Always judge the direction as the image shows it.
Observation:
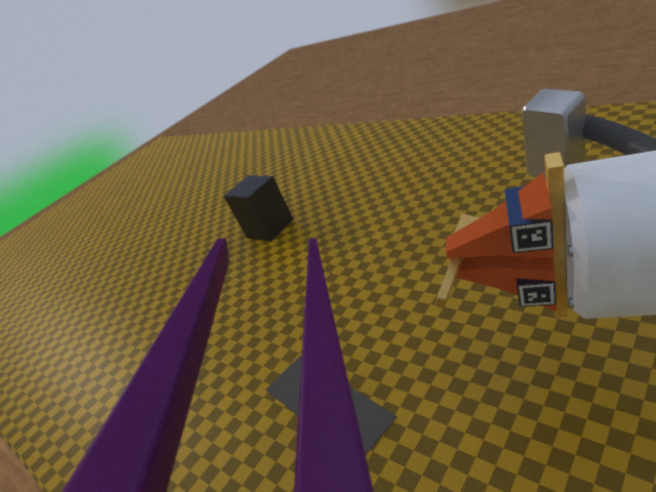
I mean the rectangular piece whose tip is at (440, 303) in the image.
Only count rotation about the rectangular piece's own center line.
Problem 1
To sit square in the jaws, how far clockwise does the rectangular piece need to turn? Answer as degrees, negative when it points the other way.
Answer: -17
